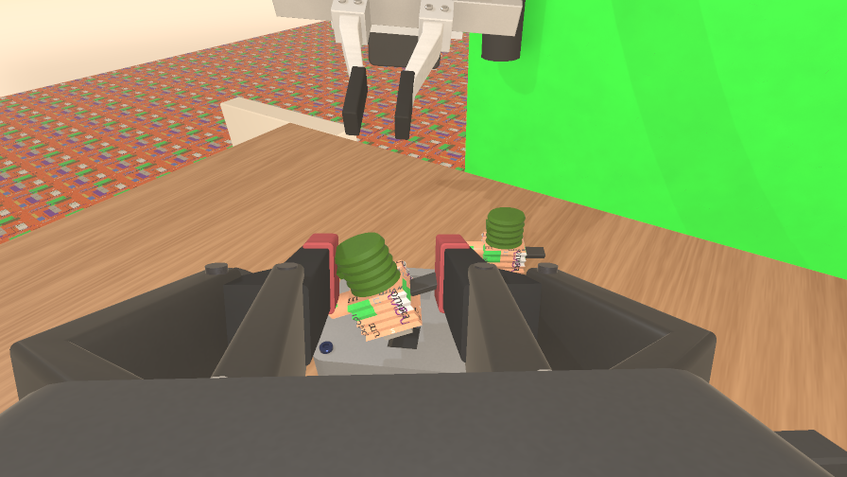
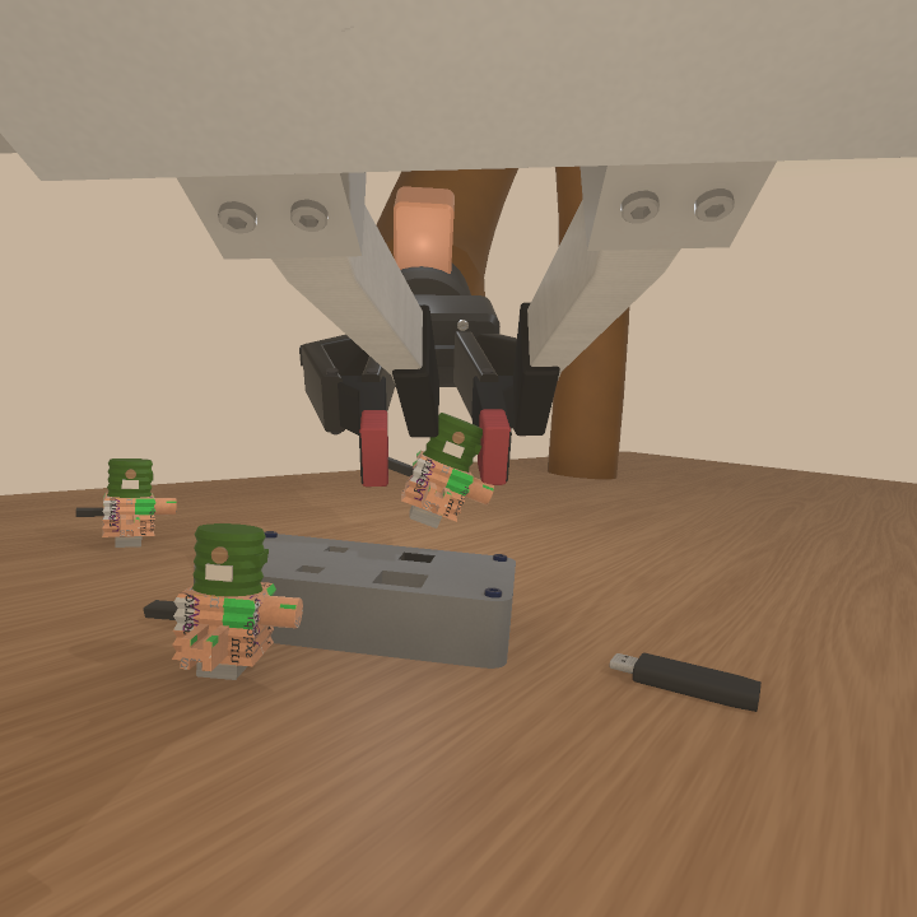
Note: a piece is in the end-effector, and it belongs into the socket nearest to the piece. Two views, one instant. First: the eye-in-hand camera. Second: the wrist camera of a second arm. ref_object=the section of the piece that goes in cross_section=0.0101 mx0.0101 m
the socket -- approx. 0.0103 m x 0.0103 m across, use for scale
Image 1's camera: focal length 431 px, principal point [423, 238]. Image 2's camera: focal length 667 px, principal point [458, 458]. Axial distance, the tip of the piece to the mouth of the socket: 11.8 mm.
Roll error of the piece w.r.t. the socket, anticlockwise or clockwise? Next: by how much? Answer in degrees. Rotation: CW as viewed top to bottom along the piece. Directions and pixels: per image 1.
anticlockwise, 11 deg

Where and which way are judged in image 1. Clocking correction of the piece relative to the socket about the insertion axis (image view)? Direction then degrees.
CW 11 deg

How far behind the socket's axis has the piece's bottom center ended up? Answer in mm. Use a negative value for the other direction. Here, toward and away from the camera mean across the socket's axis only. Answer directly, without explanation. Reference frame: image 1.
-5.4

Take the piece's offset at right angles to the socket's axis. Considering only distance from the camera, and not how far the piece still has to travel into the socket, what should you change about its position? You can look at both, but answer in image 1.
Move it farther from the camera

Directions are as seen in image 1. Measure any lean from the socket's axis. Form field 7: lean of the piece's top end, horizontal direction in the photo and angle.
Left, 17°

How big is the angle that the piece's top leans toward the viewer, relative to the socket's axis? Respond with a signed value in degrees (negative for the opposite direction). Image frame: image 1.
-4

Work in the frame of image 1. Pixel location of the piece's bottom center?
[399, 326]

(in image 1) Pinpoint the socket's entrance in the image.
[404, 336]

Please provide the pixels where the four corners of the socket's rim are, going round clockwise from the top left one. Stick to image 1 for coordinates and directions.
[393, 325], [419, 327], [415, 348], [388, 346]

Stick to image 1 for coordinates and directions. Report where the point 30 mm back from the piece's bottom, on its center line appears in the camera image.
[365, 262]

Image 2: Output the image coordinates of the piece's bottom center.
[422, 520]

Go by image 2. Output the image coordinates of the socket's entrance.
[416, 557]

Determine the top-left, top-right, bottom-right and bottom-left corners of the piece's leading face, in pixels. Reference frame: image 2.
[409, 512], [435, 521], [436, 528], [409, 518]

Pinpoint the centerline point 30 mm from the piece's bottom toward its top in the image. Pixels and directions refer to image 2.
[455, 439]

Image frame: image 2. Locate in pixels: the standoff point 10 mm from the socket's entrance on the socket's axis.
[419, 528]

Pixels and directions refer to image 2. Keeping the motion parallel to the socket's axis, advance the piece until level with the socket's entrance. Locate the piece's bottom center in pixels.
[420, 553]

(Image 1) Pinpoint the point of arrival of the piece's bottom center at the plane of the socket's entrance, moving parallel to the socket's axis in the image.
[401, 348]

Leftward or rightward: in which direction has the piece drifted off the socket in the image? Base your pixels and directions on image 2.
Rightward

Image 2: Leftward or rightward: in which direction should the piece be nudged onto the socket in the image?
Leftward
